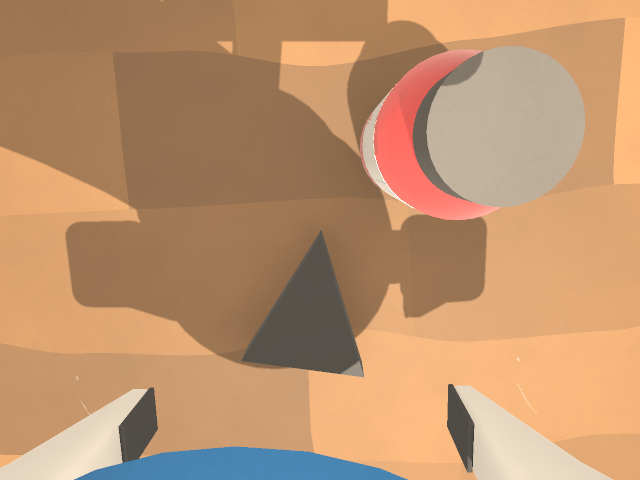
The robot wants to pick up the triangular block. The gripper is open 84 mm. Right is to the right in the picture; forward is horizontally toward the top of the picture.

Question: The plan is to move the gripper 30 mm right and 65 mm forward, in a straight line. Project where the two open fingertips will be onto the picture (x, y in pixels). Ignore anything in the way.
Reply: (252, 184) and (576, 176)

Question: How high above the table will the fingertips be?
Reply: 56 mm

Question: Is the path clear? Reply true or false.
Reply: true
